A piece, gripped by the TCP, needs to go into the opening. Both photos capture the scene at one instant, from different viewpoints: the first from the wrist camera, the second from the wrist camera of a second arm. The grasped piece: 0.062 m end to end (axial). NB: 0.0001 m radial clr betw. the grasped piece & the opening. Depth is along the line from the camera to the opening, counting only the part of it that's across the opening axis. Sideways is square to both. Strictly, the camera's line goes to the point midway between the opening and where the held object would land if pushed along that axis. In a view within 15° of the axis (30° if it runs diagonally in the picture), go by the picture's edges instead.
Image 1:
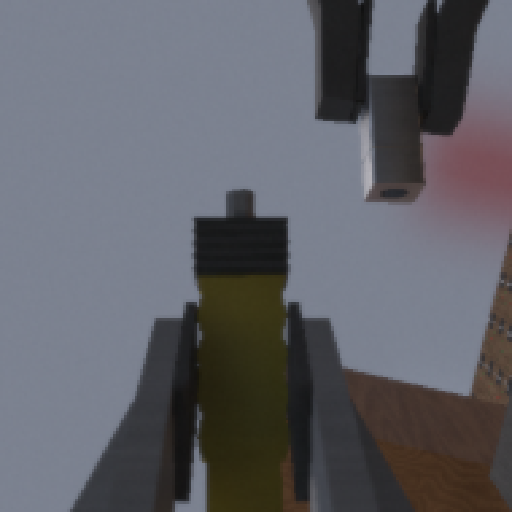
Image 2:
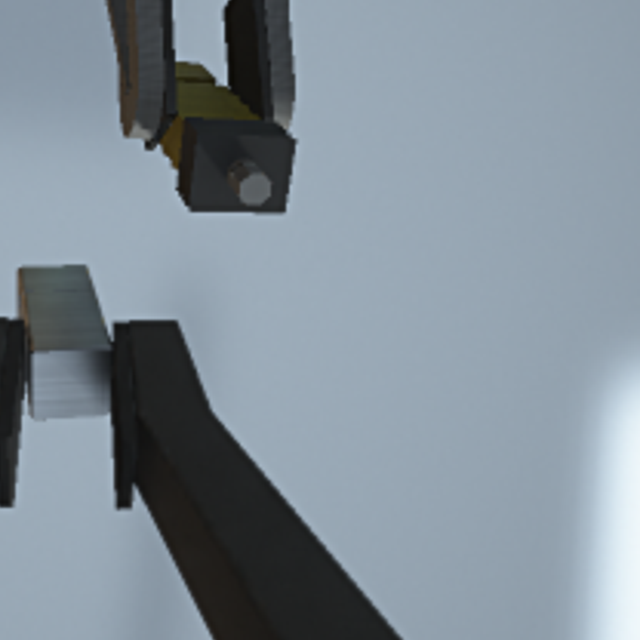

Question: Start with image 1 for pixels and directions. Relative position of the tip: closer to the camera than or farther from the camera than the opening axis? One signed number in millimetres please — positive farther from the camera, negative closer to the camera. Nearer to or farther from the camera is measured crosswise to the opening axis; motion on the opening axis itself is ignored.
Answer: -19

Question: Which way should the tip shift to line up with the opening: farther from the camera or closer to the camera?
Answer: farther

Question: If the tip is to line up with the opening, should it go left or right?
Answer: right

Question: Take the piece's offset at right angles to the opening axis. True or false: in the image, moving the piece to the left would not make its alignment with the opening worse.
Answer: False

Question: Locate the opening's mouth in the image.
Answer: (394, 193)

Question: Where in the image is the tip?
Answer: (240, 194)

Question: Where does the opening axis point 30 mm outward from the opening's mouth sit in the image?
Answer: (403, 338)

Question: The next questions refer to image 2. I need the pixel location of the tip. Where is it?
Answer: (255, 189)

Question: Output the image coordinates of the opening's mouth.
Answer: (52, 297)

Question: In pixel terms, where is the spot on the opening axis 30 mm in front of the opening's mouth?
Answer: (35, 220)

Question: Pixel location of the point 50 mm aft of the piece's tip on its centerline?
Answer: (182, 102)

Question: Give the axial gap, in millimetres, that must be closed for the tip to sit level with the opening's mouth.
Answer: 6 mm

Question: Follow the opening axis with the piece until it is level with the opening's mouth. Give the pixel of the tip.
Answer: (267, 204)

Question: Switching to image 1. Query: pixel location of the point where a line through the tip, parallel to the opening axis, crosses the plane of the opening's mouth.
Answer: (240, 164)
